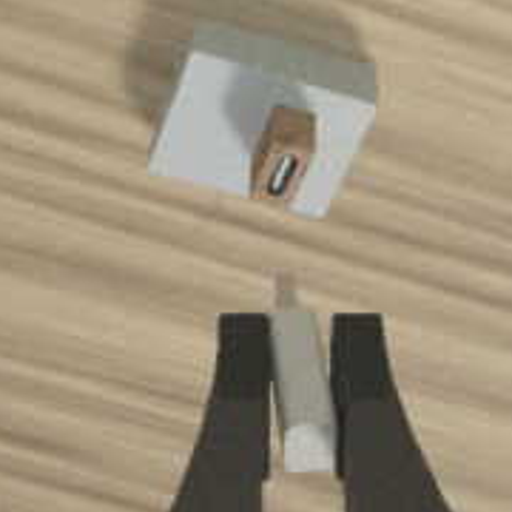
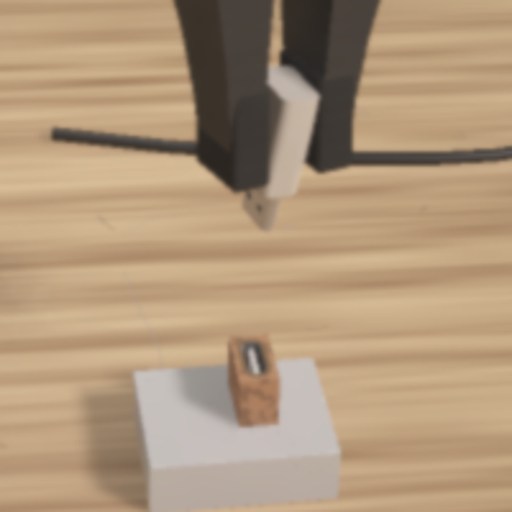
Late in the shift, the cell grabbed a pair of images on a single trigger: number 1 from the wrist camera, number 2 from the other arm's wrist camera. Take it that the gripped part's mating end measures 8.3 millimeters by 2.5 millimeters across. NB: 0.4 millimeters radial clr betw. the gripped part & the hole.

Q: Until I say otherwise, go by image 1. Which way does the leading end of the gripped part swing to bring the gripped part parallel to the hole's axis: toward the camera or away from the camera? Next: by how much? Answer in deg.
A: away, 5°
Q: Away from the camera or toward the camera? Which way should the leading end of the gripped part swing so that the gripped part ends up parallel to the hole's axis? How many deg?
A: away, 5°
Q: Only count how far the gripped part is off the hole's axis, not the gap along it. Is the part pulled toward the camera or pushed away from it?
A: pulled
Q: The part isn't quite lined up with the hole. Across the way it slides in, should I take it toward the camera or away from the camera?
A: away
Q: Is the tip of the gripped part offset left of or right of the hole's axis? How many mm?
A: right, 0.8 mm
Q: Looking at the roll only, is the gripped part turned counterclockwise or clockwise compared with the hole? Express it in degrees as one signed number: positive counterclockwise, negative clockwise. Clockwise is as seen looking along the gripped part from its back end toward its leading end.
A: +19
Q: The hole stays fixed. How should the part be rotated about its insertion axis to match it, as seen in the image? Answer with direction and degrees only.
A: clockwise 19 degrees
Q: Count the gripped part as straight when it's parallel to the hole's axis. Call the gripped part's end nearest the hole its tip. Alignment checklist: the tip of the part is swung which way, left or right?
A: left
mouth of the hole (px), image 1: [281, 175]
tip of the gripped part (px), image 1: [283, 290]
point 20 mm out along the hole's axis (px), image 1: [278, 266]
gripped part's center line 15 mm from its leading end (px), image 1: [299, 381]
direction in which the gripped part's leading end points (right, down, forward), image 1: [-0.13, -0.61, 0.78]
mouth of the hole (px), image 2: [254, 357]
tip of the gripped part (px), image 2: [256, 218]
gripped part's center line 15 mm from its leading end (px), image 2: [275, 138]
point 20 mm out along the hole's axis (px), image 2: [256, 258]
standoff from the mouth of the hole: 26.4 mm
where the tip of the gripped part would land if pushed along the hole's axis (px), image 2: [253, 350]
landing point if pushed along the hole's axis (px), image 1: [287, 167]
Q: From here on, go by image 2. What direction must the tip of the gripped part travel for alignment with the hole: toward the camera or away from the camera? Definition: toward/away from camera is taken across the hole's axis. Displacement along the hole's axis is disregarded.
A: toward
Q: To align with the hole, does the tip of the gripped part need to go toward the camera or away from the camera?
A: toward
